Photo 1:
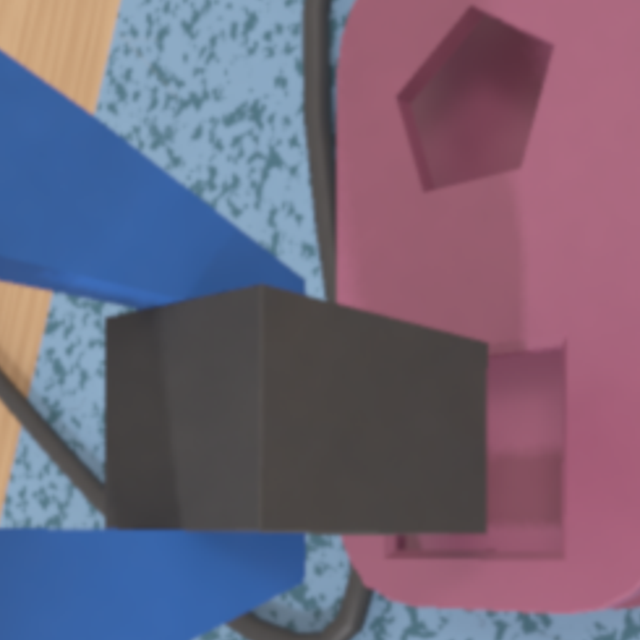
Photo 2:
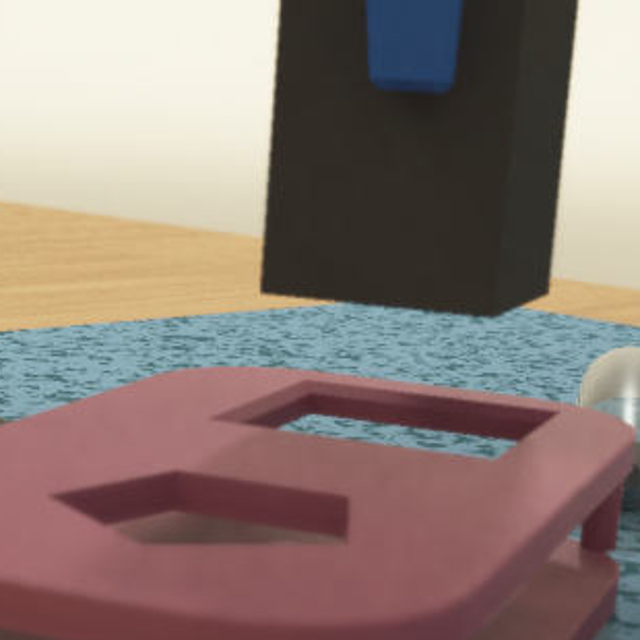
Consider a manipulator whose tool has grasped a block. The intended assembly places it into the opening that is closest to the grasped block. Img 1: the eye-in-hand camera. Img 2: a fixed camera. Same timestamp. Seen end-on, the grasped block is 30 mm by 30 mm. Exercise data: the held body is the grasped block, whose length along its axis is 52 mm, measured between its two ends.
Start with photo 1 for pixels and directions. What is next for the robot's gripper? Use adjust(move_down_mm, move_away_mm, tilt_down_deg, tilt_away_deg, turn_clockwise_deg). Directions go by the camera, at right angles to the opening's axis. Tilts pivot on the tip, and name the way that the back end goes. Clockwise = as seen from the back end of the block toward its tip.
adjust(0.3, -1.3, 0, 0, 0)
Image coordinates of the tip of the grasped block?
(410, 444)
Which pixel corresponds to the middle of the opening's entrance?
(469, 453)
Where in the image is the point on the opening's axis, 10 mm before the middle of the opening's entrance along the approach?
(437, 449)
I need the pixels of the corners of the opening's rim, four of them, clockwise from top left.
(391, 365), (557, 344), (557, 550), (391, 550)
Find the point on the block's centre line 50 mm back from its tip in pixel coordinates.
(188, 417)
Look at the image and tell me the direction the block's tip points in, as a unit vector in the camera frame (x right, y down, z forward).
[0.66, 0.00, 0.75]
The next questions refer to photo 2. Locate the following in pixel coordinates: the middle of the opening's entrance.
(390, 415)
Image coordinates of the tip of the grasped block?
(408, 294)
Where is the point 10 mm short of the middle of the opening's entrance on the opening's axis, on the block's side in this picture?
(397, 340)
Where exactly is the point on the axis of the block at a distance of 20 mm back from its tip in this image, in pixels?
(422, 137)
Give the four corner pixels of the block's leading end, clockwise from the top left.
(259, 294), (336, 274), (548, 295), (494, 319)
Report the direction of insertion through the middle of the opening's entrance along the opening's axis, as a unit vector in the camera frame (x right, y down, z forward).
[-0.05, 0.97, 0.24]
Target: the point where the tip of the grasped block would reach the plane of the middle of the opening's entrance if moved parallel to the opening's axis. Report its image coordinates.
(398, 417)
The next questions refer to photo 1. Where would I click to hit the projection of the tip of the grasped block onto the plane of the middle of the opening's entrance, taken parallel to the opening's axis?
(463, 450)
